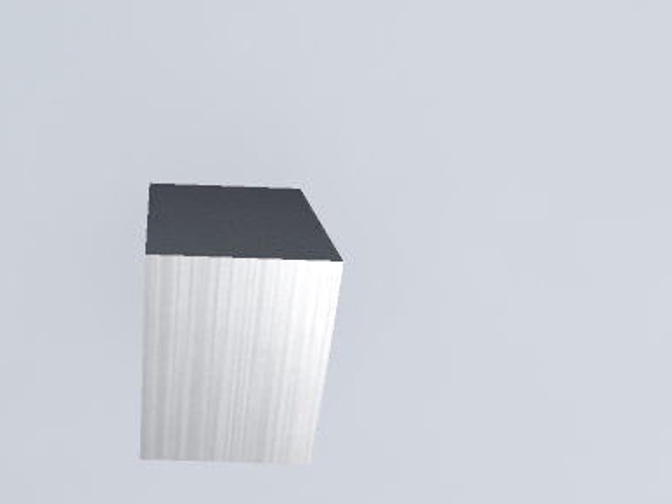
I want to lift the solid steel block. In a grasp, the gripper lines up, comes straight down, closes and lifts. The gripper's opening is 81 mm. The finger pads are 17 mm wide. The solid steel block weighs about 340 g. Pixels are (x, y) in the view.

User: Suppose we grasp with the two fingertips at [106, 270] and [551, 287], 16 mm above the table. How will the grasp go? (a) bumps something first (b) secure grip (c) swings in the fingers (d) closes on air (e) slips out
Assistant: b
